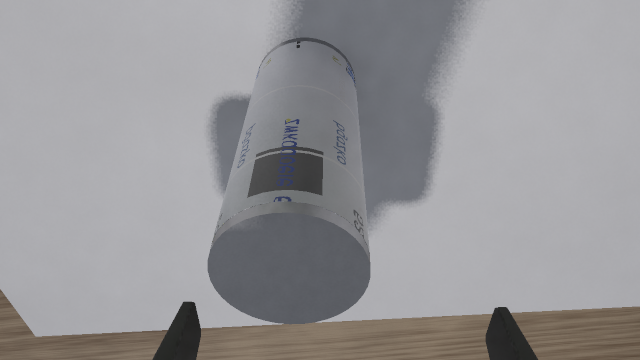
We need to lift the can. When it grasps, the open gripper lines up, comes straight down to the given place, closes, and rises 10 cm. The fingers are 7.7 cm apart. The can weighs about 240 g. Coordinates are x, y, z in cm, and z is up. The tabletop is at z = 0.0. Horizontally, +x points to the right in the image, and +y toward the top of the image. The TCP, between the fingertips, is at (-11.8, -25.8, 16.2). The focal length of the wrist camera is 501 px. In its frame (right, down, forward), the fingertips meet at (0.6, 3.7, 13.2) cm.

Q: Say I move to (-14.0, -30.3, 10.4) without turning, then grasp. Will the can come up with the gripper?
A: No

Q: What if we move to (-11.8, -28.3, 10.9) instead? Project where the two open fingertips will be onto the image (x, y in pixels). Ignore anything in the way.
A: (237, 243) and (441, 246)
